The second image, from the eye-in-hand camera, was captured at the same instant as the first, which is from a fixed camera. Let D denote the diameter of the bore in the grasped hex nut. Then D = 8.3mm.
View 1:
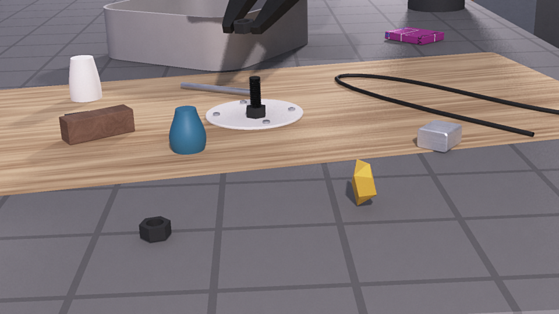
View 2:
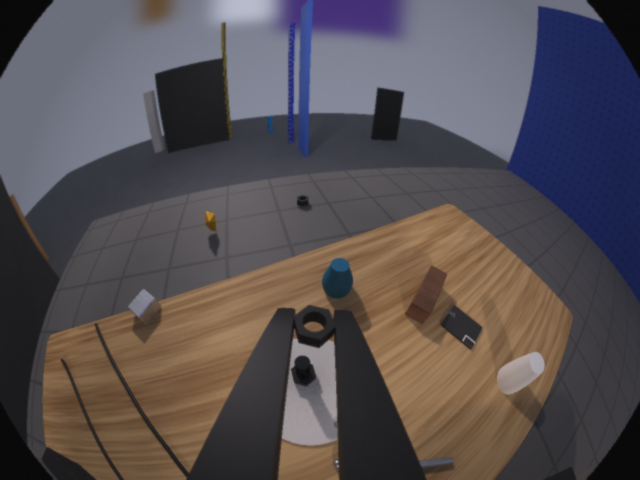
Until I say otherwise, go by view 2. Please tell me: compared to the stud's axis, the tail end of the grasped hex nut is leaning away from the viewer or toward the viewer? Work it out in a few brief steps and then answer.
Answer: Lower end at (313, 331)
10 mm back along its center line: (315, 316)
If it were straight, that would be at (313, 318)
The difference has a component of 2.5 px away from the viewer
At about 2.65 px/mm, that's 2.5 / 2.65 = 0.9 mm
Its tail end leans asin(0.9 / 10) = 5° that way, so its lower end points toward the viewer
Final answer: Away
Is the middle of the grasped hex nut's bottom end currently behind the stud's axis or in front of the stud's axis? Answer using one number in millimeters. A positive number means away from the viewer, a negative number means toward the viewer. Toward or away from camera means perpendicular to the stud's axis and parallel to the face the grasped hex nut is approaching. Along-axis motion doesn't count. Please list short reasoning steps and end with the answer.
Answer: View 2: lower end at (313, 331), stud at (302, 362)
View 1: lower end at (244, 31), stud at (254, 77)
Let g be the gap along the axis, d the offset away from view 2's camera, and s the offset to the right in view 2
s ≈ 4.9 mm
In view 2 it looks 11.0 mm out along the axis: 0.29 g + 0.95 d - 0.07 s = 11.0
In view 1 it looks 30.5 mm out along the axis: 0.97 g - 0.24 d + 0.07 s = 30.5
Solving: g = 31.7 mm, d = 2.3 mm
Final answer: 2.3
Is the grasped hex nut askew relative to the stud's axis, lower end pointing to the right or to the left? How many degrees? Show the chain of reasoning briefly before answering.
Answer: Lower end at (313, 331)
10 mm back along its center line: (315, 316)
If it were straight, that would be at (313, 318)
The difference has a component of 1.5 px to the right
At about 3.08 px/mm, that's 1.5 / 3.08 = 0.5 mm
Its tail end leans asin(0.5 / 10) = 3° that way, so its lower end points to the left
Final answer: Left, 3°
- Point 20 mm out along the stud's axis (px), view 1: (253, 48)
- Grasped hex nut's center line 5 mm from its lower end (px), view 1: (243, 23)
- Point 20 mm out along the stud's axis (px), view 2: (300, 348)
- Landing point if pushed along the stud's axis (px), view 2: (312, 358)
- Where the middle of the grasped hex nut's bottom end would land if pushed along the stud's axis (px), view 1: (246, 77)
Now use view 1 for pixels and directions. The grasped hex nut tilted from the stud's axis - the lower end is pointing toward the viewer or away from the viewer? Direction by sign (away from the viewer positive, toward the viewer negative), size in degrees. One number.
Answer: 5
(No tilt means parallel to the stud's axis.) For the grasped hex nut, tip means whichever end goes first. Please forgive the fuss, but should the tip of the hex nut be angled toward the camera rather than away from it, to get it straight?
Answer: Yes
